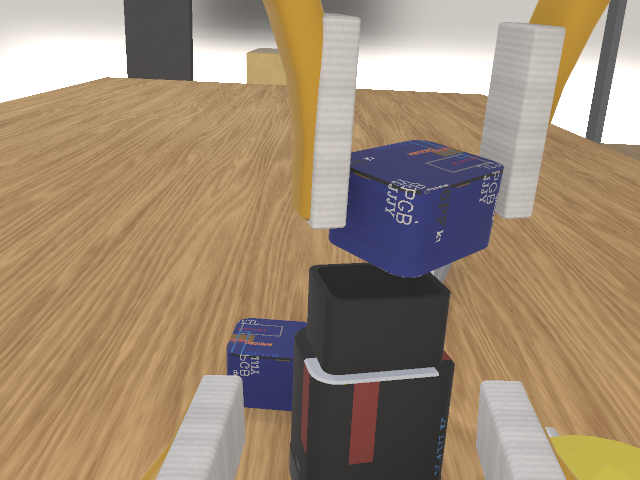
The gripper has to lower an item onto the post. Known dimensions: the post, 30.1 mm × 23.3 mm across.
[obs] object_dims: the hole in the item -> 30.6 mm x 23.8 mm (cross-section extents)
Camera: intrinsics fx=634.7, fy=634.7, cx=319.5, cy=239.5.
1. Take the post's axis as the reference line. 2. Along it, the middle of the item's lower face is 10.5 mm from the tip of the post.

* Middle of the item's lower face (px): (409,241)
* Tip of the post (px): (377,279)
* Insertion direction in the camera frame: [-0.04, 0.95, 0.32]
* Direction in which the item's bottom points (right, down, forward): [-0.07, 0.91, 0.41]
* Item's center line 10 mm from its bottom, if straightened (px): (412,200)
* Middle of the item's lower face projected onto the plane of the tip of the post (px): (405,282)
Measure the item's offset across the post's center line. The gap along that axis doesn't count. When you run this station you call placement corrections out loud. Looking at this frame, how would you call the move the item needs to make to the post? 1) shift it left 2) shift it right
1
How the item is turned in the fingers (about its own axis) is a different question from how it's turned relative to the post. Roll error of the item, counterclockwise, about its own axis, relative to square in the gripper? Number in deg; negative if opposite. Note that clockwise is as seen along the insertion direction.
25.9
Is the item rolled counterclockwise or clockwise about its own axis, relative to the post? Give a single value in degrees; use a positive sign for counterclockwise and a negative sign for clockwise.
29.7
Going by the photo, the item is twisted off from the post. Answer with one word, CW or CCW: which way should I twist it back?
CW
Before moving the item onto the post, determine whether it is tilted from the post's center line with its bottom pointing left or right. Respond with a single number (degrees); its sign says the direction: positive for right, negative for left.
-2.4
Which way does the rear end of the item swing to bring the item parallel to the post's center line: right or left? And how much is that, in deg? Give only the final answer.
2.4 degrees left
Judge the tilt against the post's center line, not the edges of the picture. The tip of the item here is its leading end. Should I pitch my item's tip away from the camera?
No.
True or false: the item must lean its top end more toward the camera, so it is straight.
False
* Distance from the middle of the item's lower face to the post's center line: 0.007 m
